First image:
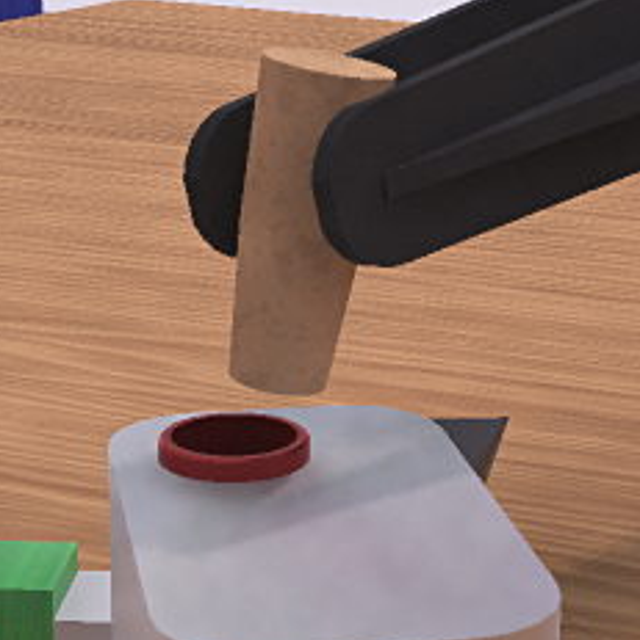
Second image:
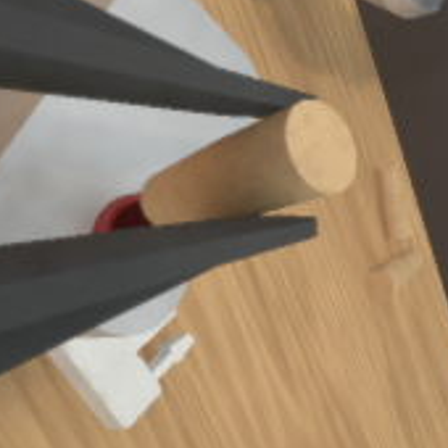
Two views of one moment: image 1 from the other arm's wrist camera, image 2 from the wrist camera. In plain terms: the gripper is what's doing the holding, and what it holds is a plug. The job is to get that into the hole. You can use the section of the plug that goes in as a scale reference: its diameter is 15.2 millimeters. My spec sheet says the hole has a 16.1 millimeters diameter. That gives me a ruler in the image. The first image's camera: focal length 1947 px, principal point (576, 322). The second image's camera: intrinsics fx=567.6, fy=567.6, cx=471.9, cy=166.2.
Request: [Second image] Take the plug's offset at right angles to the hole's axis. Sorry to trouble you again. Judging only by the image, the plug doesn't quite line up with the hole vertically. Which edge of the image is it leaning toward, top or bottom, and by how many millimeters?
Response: Top, 6.7 mm
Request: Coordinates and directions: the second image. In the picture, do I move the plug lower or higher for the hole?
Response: Move it lower in the picture.
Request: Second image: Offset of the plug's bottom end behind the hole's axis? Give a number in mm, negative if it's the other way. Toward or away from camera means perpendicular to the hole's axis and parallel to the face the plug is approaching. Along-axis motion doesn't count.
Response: -0.7
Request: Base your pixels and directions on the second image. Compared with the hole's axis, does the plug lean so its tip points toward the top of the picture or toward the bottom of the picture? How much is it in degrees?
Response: 7° down
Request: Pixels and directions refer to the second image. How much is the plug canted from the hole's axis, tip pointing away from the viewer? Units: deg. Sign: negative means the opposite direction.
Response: 5
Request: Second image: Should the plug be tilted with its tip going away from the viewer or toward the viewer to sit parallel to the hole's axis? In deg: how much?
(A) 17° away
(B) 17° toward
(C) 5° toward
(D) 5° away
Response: C
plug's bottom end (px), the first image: (277, 379)
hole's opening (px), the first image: (234, 434)
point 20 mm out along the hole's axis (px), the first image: (234, 282)
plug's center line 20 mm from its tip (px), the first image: (303, 224)
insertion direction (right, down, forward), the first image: [-0.05, 0.96, 0.27]
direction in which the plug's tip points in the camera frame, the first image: [-0.19, 0.95, 0.26]
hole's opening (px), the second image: (147, 238)
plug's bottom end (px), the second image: (171, 200)
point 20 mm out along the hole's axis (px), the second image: (222, 228)
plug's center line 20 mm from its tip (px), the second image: (240, 176)
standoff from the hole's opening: 8.8 mm
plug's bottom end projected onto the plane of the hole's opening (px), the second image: (139, 206)
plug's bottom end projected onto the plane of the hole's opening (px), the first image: (277, 445)
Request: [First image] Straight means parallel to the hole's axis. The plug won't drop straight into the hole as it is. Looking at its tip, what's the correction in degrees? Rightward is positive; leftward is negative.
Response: +9°
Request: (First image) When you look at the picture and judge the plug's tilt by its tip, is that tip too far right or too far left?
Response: The tip is too far left.
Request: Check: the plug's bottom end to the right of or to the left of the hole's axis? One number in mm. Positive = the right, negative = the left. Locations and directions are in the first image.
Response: 5.3
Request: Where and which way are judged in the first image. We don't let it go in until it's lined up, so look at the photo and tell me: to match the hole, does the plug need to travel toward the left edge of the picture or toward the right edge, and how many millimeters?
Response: Toward the left edge, 5.3 mm
